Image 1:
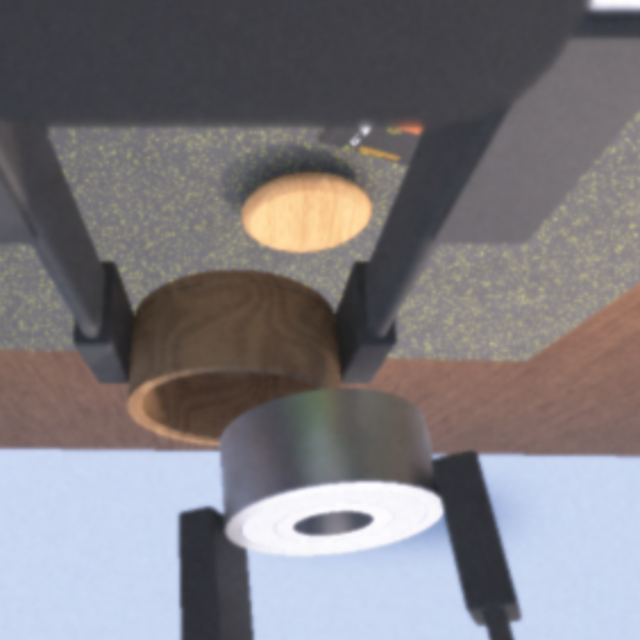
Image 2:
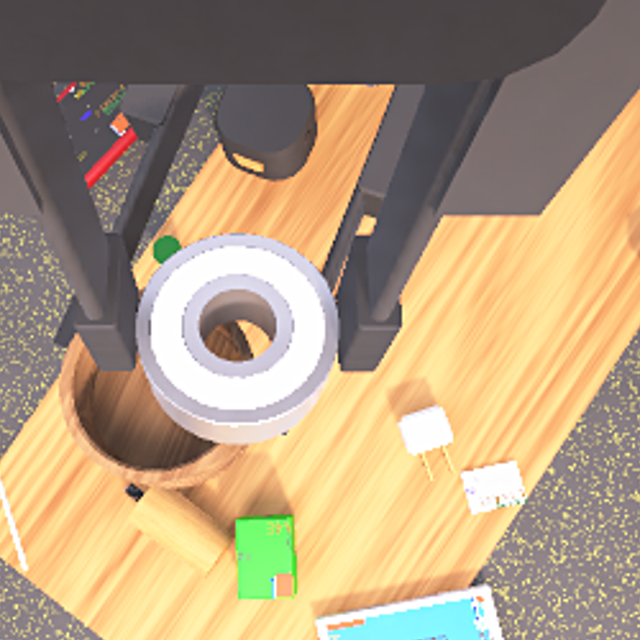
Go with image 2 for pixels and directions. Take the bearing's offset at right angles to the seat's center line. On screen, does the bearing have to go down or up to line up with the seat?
Down
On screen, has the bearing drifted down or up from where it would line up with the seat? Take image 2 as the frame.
Up
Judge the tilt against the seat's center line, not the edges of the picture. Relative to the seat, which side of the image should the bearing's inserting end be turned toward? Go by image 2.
Right
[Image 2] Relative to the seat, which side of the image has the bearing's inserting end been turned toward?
Left
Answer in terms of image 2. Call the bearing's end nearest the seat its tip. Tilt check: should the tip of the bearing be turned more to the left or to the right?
right
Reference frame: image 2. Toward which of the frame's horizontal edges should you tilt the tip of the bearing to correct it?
Toward the top edge
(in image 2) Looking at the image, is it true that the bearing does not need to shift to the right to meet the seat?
Yes
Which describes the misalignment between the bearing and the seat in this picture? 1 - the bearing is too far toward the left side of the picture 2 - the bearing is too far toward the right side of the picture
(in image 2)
2
